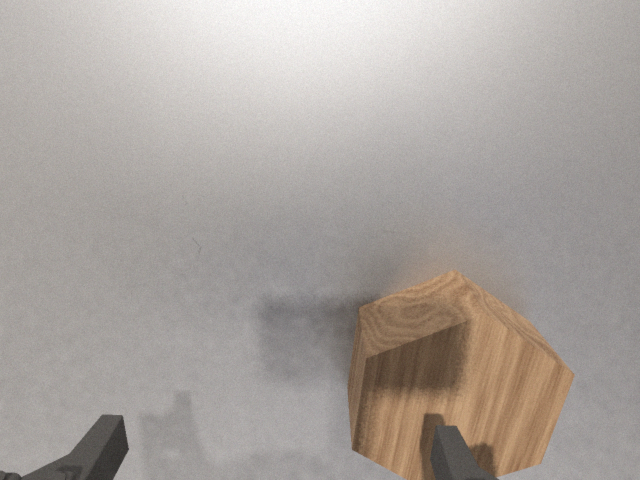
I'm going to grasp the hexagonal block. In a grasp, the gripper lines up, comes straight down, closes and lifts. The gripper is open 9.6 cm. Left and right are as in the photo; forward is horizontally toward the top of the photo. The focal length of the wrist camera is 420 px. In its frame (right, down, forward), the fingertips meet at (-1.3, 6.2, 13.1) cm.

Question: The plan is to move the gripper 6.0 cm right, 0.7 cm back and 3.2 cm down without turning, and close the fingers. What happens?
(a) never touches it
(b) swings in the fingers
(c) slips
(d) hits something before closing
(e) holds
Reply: e
